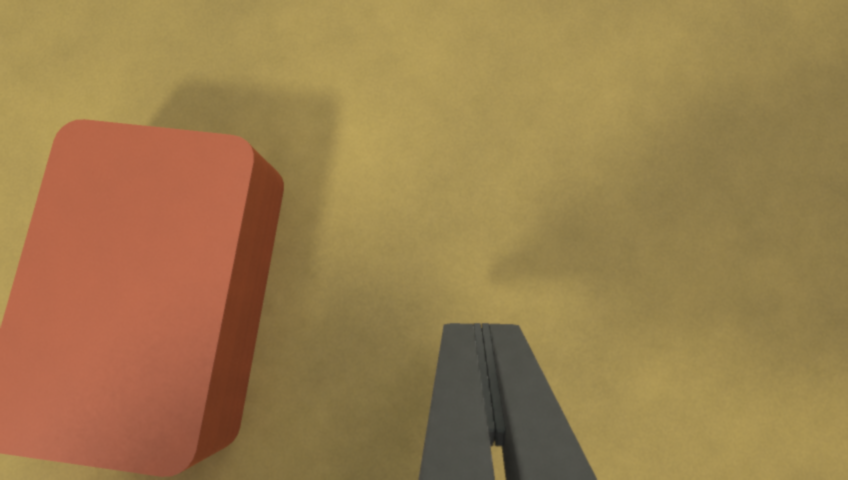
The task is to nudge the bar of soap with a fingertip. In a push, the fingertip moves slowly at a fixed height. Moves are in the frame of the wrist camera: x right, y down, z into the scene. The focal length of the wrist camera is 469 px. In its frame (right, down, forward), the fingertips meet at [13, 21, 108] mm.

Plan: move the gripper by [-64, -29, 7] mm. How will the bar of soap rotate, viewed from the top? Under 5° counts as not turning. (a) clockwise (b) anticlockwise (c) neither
b
